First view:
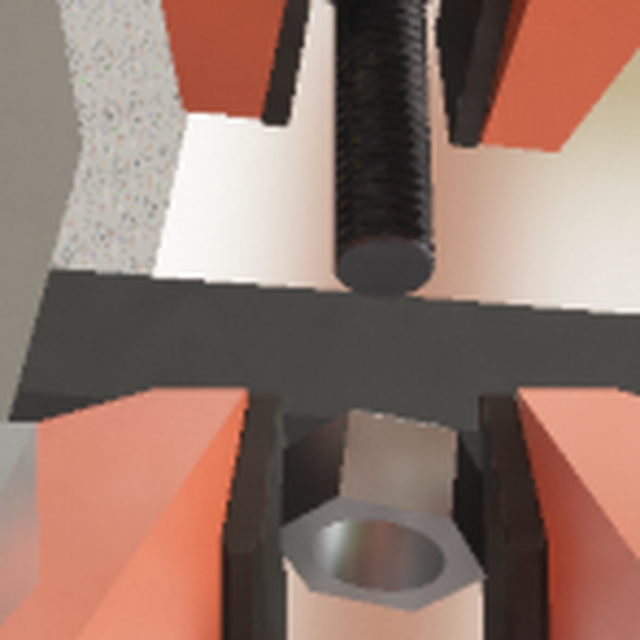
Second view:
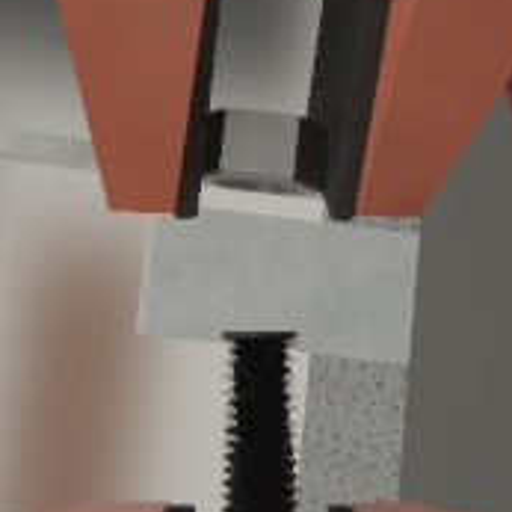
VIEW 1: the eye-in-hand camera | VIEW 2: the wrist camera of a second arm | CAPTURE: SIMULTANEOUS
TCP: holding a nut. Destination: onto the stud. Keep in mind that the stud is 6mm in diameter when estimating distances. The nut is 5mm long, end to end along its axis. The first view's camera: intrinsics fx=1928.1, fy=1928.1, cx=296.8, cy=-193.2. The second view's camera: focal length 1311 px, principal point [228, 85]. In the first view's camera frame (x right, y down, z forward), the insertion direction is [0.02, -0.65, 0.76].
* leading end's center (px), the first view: [387, 465]
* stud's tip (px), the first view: [383, 270]
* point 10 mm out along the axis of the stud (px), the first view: [386, 429]
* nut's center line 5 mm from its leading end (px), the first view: [378, 554]
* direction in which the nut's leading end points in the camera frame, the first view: [0.13, -0.64, 0.76]
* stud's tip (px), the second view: [259, 331]
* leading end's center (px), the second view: [256, 185]
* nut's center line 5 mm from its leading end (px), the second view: [262, 123]
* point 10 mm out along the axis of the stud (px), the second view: [259, 200]
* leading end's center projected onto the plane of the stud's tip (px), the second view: [256, 332]
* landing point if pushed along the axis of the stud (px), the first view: [384, 283]
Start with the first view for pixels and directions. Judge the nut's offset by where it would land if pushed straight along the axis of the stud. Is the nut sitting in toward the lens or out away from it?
out
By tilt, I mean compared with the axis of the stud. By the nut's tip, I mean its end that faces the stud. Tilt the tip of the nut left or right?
Left
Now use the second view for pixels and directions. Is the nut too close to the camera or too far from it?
Too far
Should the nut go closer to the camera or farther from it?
Closer
